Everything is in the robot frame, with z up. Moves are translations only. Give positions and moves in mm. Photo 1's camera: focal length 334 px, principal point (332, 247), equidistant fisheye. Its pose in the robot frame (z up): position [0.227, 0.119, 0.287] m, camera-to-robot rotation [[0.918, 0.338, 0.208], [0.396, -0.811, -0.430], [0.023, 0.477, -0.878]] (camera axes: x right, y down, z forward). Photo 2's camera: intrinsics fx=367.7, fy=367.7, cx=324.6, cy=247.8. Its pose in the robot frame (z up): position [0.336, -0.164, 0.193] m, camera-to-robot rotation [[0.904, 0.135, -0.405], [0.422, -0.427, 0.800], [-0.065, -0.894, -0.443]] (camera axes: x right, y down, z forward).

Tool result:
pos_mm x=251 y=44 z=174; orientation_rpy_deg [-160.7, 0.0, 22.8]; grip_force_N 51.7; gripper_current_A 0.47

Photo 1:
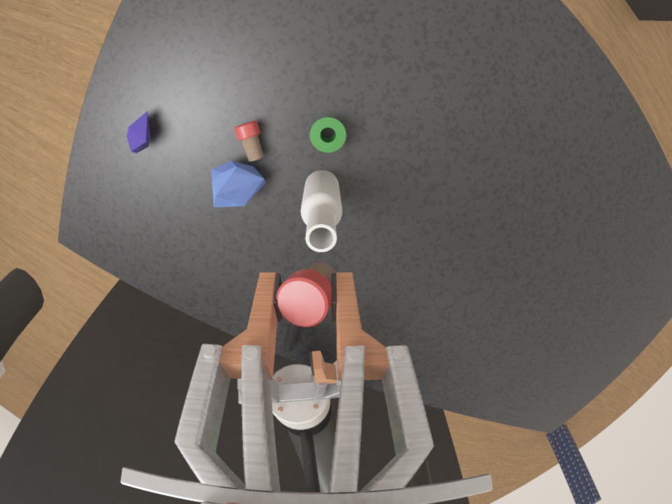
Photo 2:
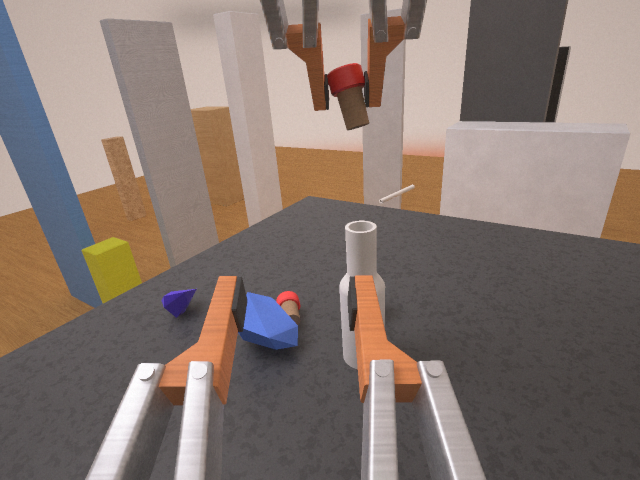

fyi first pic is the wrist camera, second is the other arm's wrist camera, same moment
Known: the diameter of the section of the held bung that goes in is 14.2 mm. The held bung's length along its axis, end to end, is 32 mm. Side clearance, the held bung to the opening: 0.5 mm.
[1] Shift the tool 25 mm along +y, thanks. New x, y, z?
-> x=251 y=69 z=174

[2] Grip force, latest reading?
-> 51.7 N
